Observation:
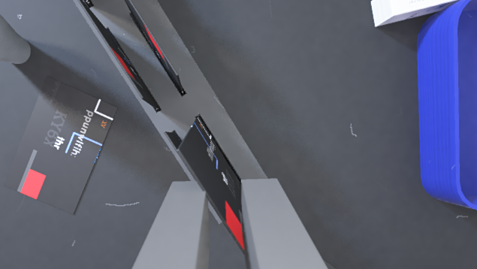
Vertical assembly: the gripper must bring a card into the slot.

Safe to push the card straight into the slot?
No. Tilt the card's back end 5° right and 11° up in the image, pivoting on its tip. Then slide it straight in.

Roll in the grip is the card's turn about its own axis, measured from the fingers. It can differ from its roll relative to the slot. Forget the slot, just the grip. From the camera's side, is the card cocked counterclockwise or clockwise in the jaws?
counterclockwise

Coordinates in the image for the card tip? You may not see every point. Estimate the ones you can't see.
(221, 154)

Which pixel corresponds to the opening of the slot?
(222, 154)

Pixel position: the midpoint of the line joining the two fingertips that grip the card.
(225, 209)

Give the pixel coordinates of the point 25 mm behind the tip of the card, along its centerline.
(221, 166)

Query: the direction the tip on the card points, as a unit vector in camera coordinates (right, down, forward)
[0.06, -0.29, 0.96]

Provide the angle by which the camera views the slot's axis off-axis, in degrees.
6°

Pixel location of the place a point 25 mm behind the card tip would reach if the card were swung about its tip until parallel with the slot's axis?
(225, 157)

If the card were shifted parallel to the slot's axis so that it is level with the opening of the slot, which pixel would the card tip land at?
(221, 154)
